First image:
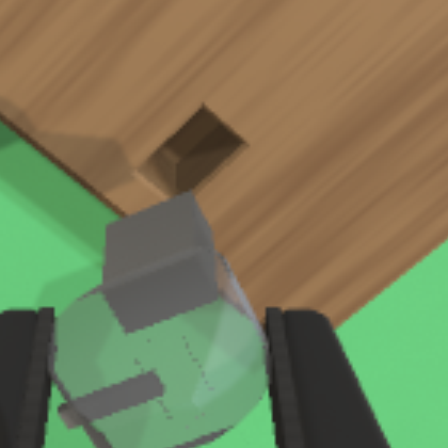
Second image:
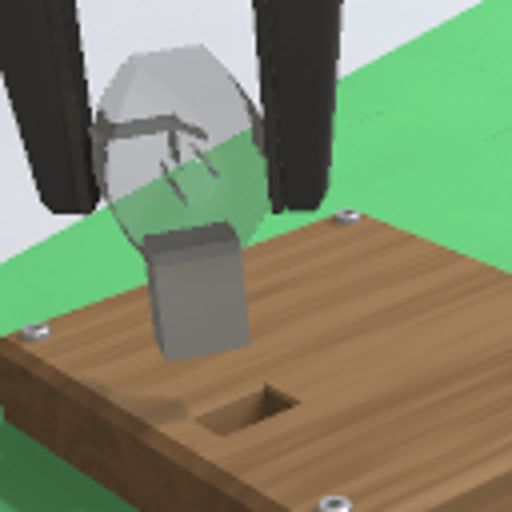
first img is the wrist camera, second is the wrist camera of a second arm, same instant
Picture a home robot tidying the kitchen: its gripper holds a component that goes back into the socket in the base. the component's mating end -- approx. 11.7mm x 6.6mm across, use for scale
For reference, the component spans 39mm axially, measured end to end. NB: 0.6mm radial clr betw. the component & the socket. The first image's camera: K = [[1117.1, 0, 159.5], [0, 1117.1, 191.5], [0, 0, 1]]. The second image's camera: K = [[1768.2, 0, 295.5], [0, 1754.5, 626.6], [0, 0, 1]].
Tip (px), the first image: [159, 226]
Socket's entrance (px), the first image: [189, 158]
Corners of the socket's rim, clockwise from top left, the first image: [135, 172], [202, 108], [244, 145], [177, 206]
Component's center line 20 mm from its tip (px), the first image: [159, 318]
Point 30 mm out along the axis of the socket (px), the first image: [195, 282]
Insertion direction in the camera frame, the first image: [0.00, -0.48, 0.87]
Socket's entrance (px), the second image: [243, 409]
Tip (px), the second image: [202, 344]
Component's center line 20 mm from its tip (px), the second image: [187, 204]
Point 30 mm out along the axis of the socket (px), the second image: [223, 207]
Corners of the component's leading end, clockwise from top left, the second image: [157, 343], [236, 328], [248, 346], [167, 362]
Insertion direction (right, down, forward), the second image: [0.07, 0.82, 0.57]
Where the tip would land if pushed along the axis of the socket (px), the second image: [211, 421]
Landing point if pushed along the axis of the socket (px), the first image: [159, 182]
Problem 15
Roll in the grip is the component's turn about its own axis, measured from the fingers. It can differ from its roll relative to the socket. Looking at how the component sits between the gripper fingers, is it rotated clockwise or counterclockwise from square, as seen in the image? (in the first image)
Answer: Counterclockwise
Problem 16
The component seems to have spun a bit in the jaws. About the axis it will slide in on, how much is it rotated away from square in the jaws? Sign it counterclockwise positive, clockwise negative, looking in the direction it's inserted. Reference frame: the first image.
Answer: 25°
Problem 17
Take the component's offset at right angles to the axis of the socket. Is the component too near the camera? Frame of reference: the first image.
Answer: No
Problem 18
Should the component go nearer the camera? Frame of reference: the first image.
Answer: Yes
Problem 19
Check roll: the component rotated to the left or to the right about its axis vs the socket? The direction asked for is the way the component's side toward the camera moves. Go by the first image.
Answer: Right
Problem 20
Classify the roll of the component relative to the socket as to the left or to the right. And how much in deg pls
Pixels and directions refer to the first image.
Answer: 22° right
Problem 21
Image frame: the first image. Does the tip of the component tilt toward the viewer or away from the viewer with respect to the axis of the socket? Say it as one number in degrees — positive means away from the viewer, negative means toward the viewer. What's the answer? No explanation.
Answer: 0
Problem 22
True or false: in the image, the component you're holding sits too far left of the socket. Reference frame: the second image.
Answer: True
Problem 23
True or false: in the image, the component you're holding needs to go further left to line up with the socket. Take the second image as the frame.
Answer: False
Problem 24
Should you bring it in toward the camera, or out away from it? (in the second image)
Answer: Out away from it
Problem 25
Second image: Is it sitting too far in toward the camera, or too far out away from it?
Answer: Too far in toward the camera
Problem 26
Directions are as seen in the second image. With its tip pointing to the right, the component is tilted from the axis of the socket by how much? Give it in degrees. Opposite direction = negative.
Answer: 0
